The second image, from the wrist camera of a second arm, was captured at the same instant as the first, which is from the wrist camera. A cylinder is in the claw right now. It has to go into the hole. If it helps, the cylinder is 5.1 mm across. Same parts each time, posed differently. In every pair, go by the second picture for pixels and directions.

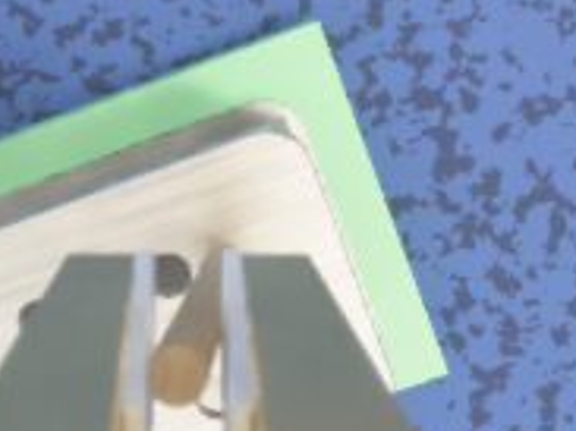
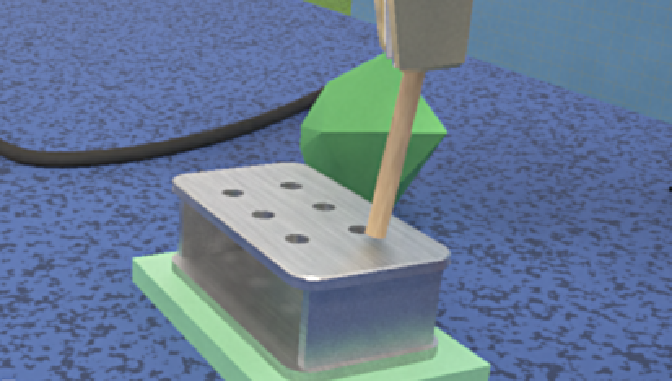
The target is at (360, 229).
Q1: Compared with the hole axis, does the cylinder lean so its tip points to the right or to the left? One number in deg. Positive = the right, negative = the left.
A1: -7

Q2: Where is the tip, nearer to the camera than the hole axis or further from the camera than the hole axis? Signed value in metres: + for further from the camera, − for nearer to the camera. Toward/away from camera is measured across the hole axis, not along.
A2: -0.0067

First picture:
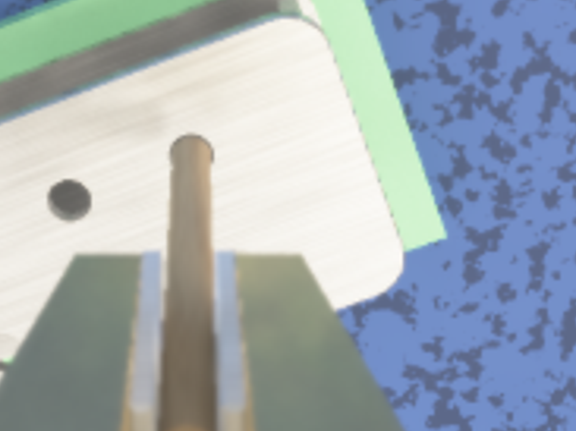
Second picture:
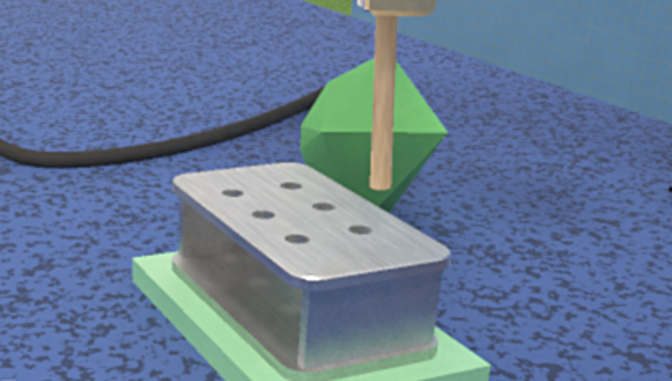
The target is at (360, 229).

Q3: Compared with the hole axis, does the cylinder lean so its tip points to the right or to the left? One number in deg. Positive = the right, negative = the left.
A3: 4

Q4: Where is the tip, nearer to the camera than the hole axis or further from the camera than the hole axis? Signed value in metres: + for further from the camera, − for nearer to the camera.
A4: 0.0009

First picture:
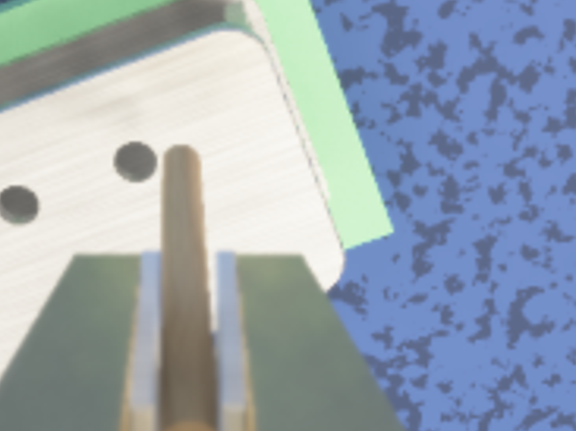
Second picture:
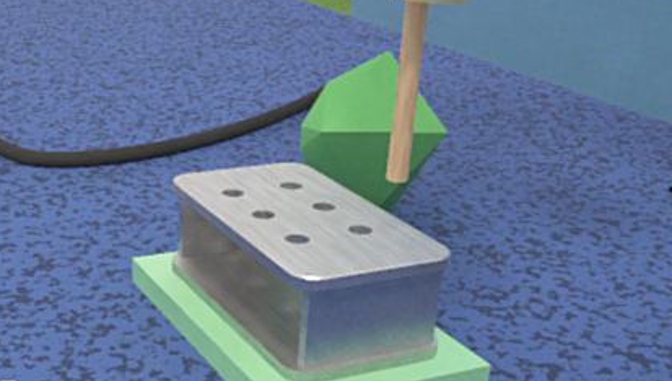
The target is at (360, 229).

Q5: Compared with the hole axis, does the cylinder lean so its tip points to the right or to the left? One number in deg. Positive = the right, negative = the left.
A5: 0

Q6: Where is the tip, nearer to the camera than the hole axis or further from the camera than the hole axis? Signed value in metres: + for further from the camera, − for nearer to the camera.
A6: -0.0050
